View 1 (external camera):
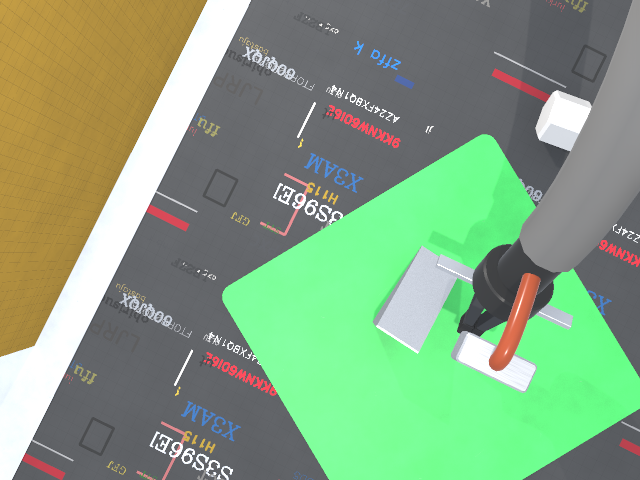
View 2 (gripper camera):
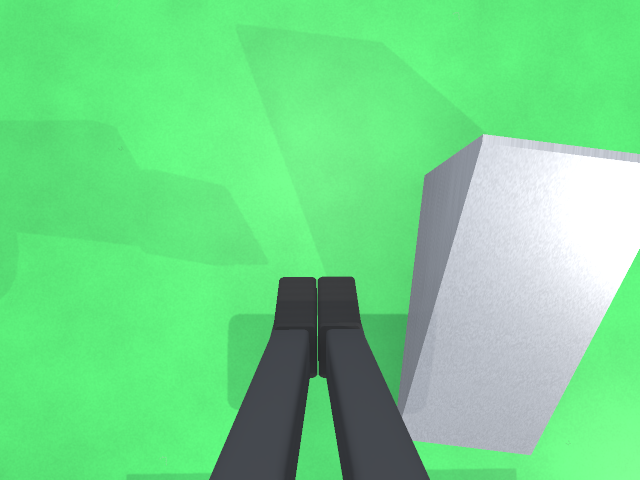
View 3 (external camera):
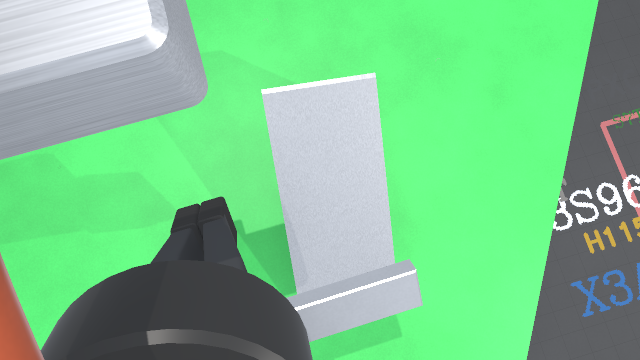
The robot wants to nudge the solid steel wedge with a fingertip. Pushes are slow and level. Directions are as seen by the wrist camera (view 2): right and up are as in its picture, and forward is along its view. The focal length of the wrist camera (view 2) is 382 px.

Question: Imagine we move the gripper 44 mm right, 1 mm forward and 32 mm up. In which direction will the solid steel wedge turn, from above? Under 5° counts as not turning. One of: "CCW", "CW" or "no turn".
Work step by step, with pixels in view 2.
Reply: The push goes from (317, 302) to (472, 189).
In view 2, it goes mostly right.
The center of mass is at (501, 276). Projected to the push's height, it's at (515, 278).
The push's line passes above the center of mass.
Pushing right, above the center of mass, turns it clockwise.
Answer: CW
